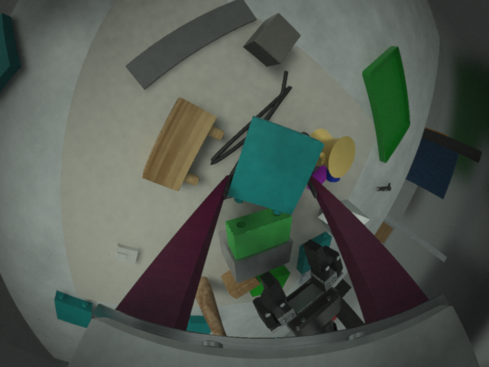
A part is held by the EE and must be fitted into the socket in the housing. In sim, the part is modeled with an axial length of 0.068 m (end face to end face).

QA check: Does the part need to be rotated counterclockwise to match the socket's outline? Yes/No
Yes

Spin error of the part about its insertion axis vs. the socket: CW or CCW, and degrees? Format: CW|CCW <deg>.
CW 28

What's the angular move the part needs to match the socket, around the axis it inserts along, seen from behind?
28 degrees counterclockwise

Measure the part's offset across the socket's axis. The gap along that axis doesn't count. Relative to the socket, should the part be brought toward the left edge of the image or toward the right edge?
It should be brought toward the right edge.

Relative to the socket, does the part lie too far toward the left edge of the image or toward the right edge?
It lies too far toward the left edge.

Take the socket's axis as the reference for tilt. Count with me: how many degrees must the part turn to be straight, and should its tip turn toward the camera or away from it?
3 degrees, away from the camera.

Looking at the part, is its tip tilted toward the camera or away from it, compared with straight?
toward

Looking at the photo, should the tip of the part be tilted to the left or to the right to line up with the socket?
To the right.
